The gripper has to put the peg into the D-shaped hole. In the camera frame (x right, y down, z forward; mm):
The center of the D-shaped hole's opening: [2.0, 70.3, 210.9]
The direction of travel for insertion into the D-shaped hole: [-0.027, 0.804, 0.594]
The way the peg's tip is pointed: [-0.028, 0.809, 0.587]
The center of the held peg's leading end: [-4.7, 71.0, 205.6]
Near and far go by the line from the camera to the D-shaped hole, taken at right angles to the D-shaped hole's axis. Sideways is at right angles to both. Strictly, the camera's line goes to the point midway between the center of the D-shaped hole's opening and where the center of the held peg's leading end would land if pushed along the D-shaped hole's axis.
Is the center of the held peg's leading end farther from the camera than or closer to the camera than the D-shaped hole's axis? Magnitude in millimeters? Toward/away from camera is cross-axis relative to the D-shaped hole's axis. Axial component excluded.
4.9 mm closer

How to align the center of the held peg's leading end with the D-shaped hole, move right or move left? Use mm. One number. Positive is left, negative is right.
-6.6

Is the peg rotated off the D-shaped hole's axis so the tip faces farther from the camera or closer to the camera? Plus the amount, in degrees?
0.5° closer
